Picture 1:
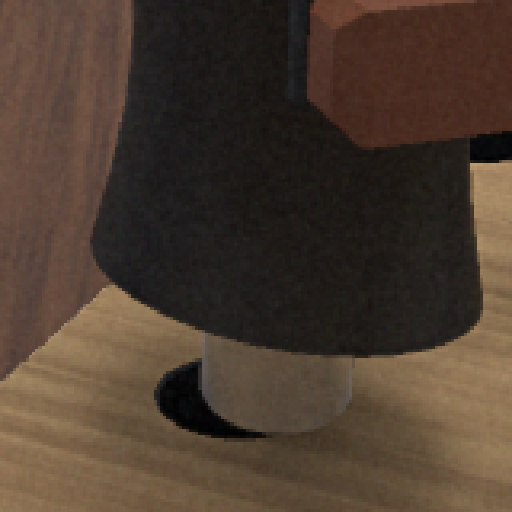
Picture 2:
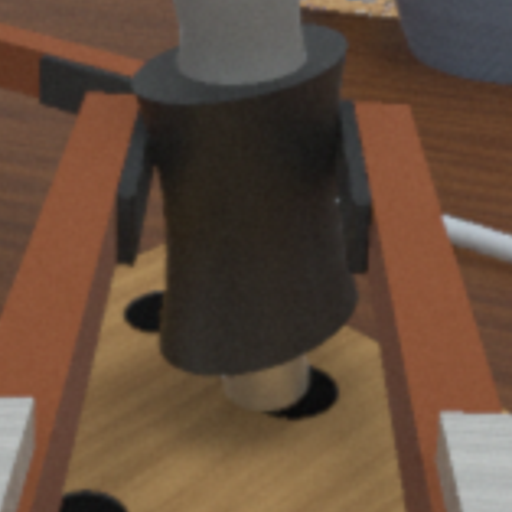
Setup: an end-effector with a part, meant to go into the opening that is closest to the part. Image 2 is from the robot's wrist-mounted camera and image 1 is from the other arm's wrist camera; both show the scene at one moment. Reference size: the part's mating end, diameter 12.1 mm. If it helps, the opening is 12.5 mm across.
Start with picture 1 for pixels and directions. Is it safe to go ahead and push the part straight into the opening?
No. Tilt the part's tail end 3 degrees away from the camera, pivoting on its bottom. Move the part 3.2 mm left and 2.9 mm away from the camera. Then slide it straight in.
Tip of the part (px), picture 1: (275, 392)
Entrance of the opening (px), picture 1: (235, 396)
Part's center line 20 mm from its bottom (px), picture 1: (292, 171)
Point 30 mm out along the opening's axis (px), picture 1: (251, 55)
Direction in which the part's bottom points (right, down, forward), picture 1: [-0.09, 0.90, 0.44]
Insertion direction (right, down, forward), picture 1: [-0.07, 0.92, 0.39]
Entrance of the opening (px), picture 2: (293, 390)
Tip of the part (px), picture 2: (266, 384)
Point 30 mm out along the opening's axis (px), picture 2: (293, 202)
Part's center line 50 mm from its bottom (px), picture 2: (241, 53)
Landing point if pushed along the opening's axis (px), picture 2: (266, 398)
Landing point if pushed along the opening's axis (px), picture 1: (274, 417)

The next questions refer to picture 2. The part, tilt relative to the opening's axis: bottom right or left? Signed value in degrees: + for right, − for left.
3

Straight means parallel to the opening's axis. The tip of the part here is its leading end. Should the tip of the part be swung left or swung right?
It should be swung left.

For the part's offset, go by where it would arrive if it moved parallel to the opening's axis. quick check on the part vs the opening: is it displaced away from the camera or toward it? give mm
toward the camera, 1.9 mm

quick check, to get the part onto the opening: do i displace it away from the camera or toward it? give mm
away from the camera, 1.9 mm
